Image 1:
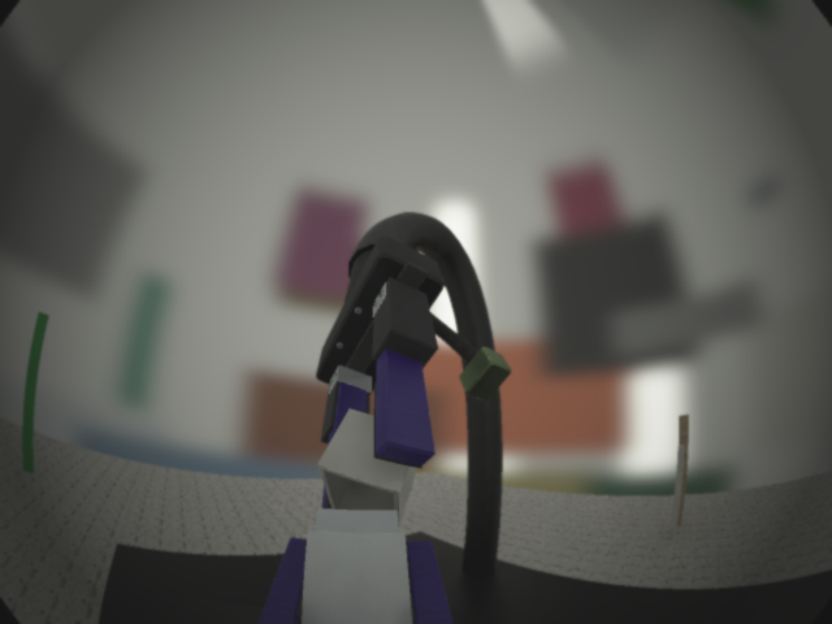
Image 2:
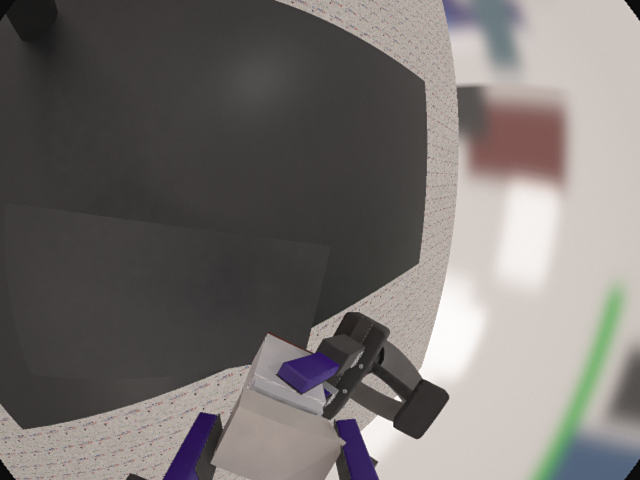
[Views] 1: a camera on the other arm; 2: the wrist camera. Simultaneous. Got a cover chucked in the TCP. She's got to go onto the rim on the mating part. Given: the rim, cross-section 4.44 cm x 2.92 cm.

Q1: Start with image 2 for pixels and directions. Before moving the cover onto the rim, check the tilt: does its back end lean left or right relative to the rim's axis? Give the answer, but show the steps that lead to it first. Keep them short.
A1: Leading end at (273, 429)
30 mm back along its center line: (277, 454)
If it were straight, that would be at (270, 468)
The difference has a component of 6.6 px right
At about 2.25 px/mm, that's 6.6 / 2.25 = 2.9 mm
Its back end leans asin(2.9 / 30) = 6° that way, so its leading end points left
=> Right
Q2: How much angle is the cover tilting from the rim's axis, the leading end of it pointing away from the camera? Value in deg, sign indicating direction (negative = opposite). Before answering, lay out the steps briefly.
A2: If it were straight, the cover would be seen about 43° from end-on
It's seen about 25° from end-on
Its back end leans 43 - 25 = 18° towards the camera, so its leading end points away from the camera
=> 18
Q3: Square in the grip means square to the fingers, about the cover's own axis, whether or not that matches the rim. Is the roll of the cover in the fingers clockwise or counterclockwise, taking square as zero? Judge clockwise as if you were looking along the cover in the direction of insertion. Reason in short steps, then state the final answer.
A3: Across its leading end, its midline runs from (231, 411) to (314, 442)
Square in the fingers, that would run from (228, 427) to (318, 427)
So it's rolled about 25° clockwise
=> Clockwise
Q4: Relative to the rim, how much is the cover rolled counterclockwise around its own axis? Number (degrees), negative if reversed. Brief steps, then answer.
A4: Across its leading end, its midline runs from (231, 411) to (314, 442)
Matched to the rim, that would run from (232, 411) to (314, 442)
So it's rolled about 0°
=> 0
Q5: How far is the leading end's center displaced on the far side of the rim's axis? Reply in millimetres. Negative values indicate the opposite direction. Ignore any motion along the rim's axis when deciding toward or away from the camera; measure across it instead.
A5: -0.4
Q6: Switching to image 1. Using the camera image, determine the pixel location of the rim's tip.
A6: (361, 528)
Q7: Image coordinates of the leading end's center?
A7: (360, 504)
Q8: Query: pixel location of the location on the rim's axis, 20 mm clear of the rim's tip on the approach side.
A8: (361, 488)
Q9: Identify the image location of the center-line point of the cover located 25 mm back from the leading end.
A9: (379, 462)
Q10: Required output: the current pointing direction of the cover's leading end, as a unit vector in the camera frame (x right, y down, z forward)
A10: [-0.25, 0.48, -0.84]
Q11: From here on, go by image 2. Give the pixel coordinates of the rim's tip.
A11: (278, 416)
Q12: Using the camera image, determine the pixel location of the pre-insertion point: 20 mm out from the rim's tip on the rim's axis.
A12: (277, 438)
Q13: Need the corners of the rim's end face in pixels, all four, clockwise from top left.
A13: (253, 385), (323, 412), (301, 441), (236, 417)
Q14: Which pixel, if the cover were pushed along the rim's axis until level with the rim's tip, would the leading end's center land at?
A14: (275, 415)
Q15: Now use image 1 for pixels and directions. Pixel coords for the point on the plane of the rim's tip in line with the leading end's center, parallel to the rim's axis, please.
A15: (360, 530)
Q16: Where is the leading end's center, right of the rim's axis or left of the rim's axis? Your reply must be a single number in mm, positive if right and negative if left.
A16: -0.2
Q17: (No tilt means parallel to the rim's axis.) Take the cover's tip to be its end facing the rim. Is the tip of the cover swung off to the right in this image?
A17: No.
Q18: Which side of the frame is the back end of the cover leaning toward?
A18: Right
